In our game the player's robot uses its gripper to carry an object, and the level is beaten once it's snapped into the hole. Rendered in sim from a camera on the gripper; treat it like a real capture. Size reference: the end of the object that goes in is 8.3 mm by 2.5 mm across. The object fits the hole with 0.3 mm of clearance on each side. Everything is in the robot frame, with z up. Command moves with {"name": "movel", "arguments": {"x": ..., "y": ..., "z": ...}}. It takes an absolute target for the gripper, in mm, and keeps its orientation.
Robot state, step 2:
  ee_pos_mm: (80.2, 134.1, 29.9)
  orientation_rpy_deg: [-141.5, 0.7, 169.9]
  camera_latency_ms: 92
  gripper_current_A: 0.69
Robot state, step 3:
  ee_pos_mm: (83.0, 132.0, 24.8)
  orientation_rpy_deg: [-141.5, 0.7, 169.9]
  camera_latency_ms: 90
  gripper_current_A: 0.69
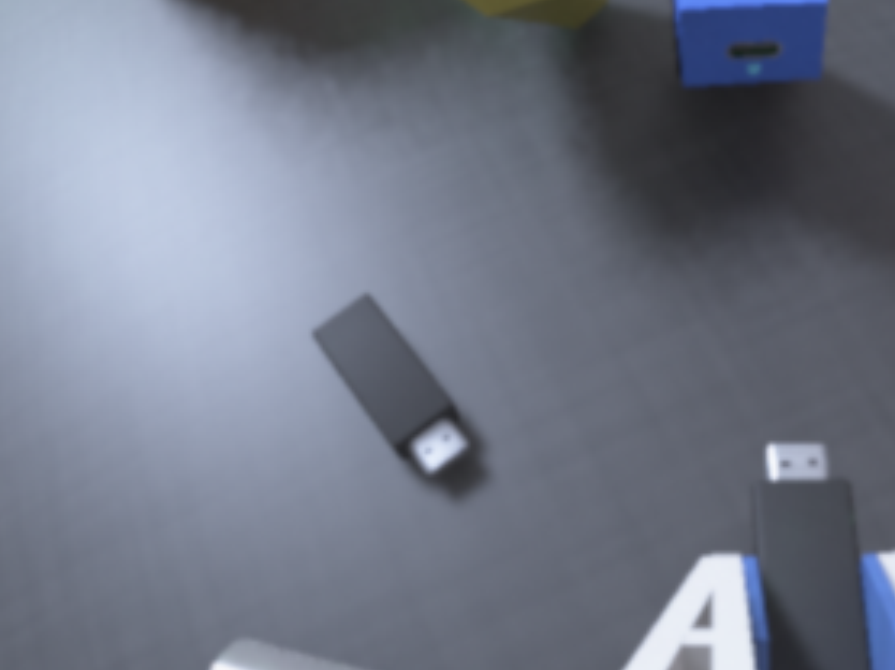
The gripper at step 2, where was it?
(80.2, 134.1, 29.9)
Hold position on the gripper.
{"name": "movel", "arguments": {"x": 83.0, "y": 132.0, "z": 24.8}}
